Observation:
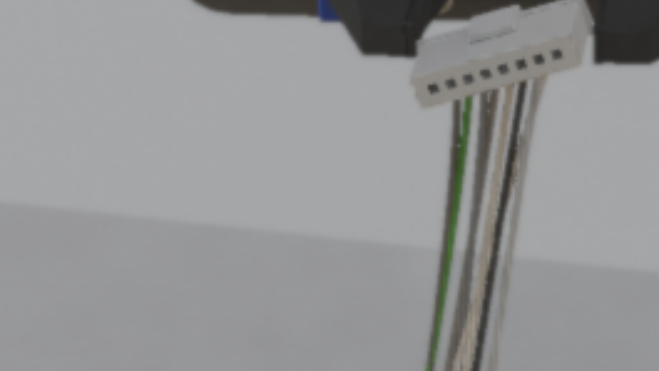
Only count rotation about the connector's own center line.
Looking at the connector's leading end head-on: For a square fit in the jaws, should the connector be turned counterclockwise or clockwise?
Clockwise
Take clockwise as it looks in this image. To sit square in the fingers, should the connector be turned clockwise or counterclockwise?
Clockwise
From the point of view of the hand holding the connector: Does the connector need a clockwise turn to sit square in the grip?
No
